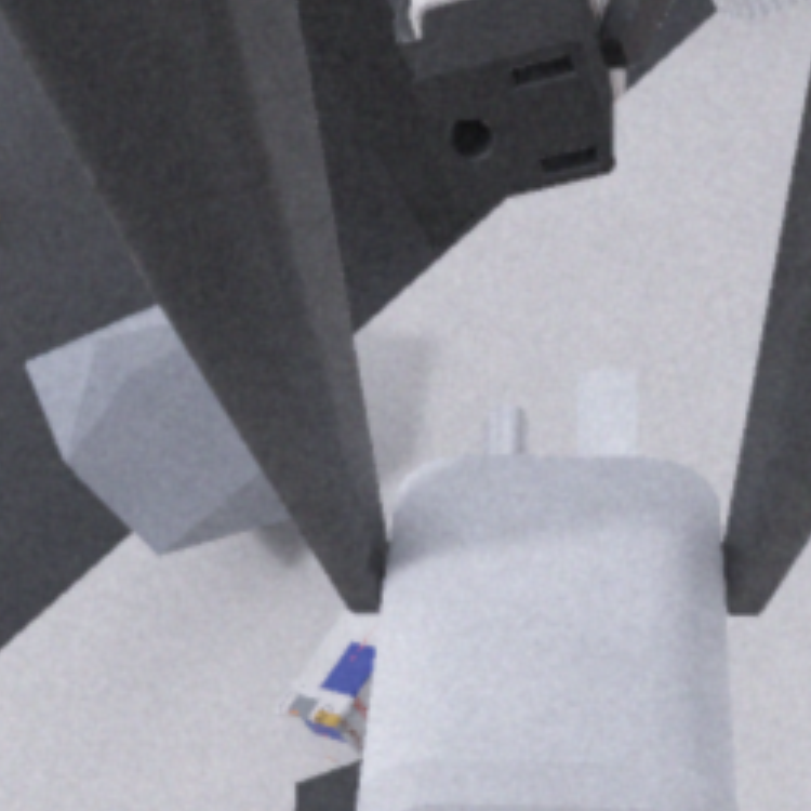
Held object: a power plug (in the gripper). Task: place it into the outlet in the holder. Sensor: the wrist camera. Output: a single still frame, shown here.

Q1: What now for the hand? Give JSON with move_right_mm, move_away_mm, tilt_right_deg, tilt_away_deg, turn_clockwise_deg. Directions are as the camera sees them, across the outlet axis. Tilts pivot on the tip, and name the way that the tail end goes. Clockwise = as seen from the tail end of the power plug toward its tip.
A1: {"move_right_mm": -6.0, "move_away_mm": -11.8, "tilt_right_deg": 1, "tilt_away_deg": 0, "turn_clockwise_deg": -15}
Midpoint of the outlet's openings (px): (516, 128)
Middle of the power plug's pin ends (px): (559, 417)
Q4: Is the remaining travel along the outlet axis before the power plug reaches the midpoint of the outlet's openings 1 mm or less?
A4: No
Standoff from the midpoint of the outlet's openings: 39 mm
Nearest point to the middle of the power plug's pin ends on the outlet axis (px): (507, 333)
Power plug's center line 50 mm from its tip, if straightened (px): (555, 787)
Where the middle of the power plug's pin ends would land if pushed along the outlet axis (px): (561, 210)
